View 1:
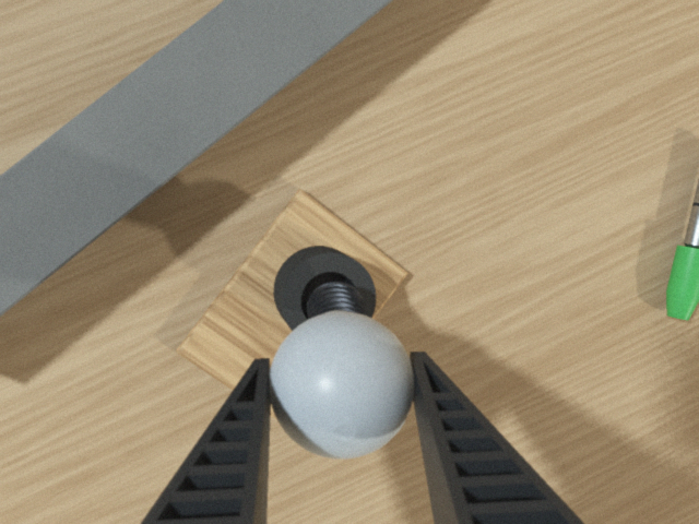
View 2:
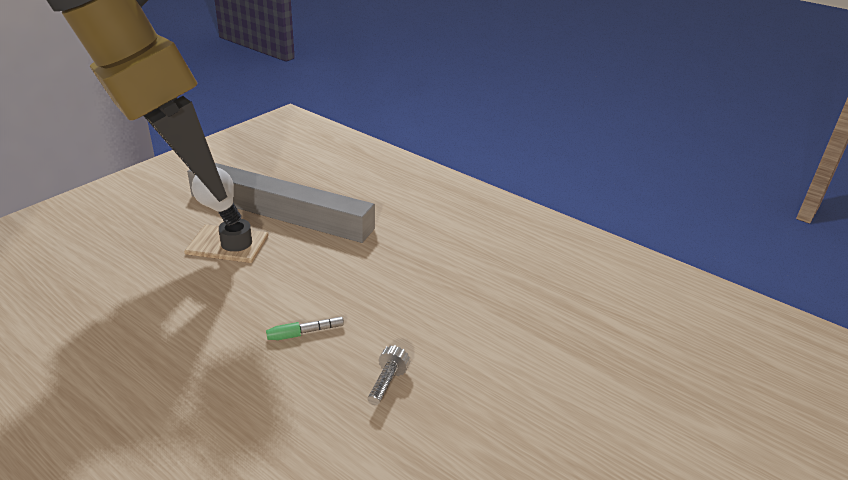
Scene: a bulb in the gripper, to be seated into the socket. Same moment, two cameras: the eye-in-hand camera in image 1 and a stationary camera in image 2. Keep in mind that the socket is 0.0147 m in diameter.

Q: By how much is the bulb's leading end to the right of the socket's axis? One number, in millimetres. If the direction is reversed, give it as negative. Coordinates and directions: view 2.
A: 0

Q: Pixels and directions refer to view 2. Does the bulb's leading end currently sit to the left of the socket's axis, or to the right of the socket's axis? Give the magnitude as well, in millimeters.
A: 0 mm
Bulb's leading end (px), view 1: [335, 304]
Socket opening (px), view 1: [329, 300]
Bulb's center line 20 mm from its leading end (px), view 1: [339, 352]
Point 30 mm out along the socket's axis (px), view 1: [359, 327]
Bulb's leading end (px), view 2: [233, 220]
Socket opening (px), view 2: [234, 226]
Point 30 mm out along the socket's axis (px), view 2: [229, 193]
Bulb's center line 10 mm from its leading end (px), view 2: [227, 210]
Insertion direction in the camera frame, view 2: [-0.04, 0.82, 0.57]
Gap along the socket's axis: 6 mm
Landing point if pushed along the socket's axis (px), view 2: [234, 226]
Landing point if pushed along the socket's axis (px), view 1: [330, 300]
